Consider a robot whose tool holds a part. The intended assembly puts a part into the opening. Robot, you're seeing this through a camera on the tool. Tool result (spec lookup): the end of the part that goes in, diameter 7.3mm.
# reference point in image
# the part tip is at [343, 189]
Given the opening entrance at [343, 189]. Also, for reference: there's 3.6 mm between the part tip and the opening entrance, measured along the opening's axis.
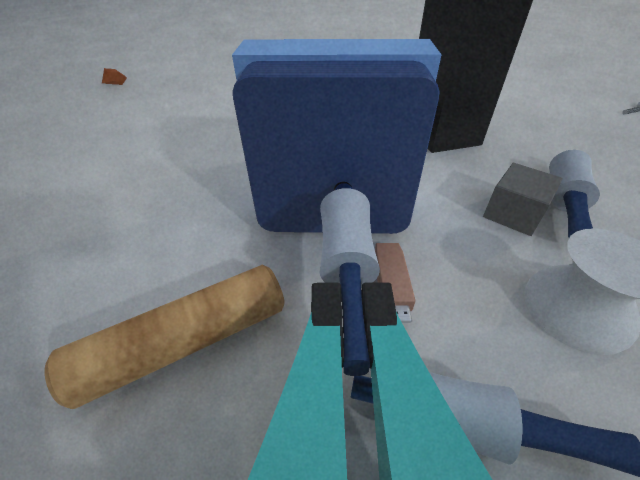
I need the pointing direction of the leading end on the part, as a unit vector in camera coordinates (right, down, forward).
[0.00, -0.70, 0.71]

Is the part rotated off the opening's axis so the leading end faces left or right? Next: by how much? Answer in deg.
left, 2°

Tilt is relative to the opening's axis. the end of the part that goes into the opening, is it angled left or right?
left

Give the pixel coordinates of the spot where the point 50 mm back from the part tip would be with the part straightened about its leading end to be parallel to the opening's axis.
[345, 278]

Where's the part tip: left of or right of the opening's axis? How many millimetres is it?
right, 0.3 mm

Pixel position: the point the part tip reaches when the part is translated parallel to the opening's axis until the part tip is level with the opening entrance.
[343, 184]

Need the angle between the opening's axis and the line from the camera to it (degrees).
36°

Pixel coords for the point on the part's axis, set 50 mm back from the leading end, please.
[350, 280]

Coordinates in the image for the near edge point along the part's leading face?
[343, 182]

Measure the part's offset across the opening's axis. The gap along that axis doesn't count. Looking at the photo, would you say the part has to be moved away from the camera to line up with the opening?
Yes
